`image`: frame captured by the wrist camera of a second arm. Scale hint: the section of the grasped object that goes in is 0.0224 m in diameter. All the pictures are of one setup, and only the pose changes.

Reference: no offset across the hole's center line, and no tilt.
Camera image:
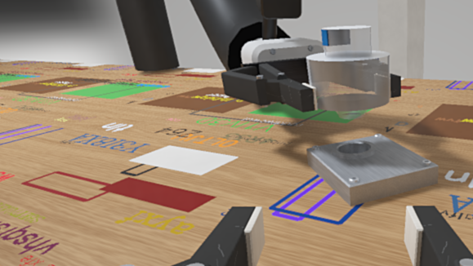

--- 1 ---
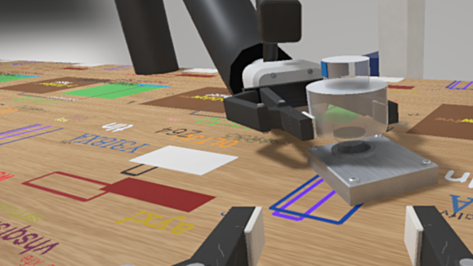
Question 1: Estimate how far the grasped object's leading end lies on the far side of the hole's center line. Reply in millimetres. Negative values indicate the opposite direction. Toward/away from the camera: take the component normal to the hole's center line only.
-0.9
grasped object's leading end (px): [350, 142]
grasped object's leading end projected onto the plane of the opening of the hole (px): [350, 148]

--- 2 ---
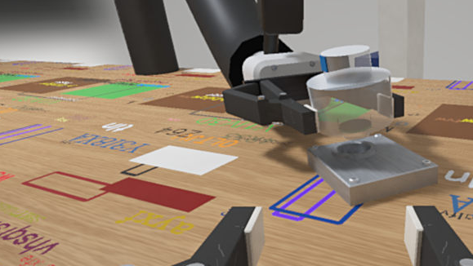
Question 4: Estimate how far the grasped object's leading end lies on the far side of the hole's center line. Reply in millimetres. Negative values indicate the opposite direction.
-6.4
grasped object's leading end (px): [356, 135]
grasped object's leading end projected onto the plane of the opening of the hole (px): [357, 150]

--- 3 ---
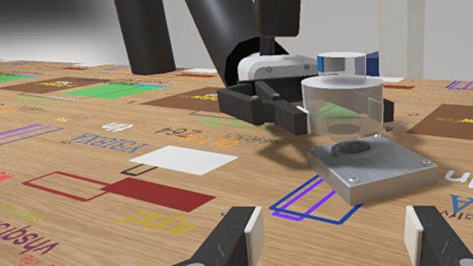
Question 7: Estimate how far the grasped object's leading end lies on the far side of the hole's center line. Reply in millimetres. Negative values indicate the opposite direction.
-2.7
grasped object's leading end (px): [344, 139]
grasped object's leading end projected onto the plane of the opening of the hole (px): [345, 149]
